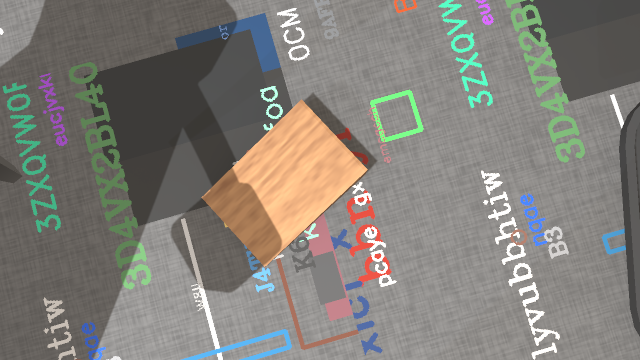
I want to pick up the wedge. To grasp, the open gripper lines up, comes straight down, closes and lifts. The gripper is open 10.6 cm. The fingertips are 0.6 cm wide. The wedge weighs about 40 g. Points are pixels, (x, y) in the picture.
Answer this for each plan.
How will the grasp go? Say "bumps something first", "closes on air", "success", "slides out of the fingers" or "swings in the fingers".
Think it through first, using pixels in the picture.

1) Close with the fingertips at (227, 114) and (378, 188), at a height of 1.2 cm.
Way in: clear.
The fingers overlap it by 0.9 cm from their tips.
Width at the pads: 6.4 cm
Once gripped, the pads press on it about 15° from head-on.
Weight: about 40 g
Center of mass: (296, 172), 1.6 cm horizontally from the middle of where it's gripped
The pads can hold that.
Answer: success
